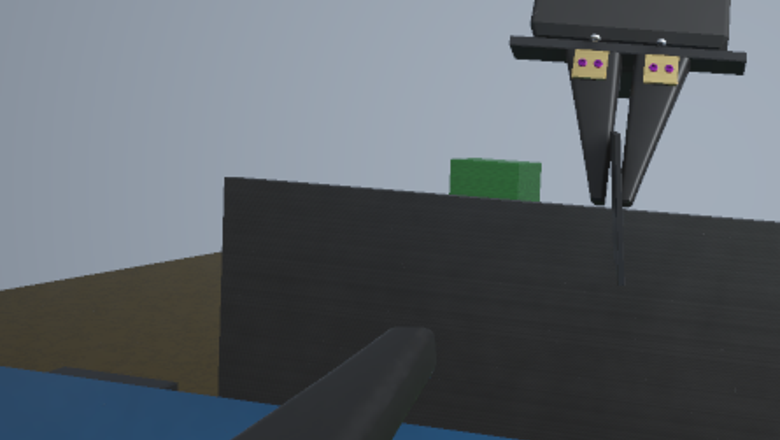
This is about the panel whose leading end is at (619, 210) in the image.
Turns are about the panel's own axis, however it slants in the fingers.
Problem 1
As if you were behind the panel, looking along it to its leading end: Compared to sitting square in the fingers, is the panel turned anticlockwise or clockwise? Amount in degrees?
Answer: 5° clockwise
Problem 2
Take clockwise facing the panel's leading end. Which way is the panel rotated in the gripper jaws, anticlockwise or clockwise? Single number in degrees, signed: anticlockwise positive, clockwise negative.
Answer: 5
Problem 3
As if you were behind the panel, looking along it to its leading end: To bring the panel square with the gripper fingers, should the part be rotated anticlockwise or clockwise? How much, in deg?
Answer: 5° anticlockwise
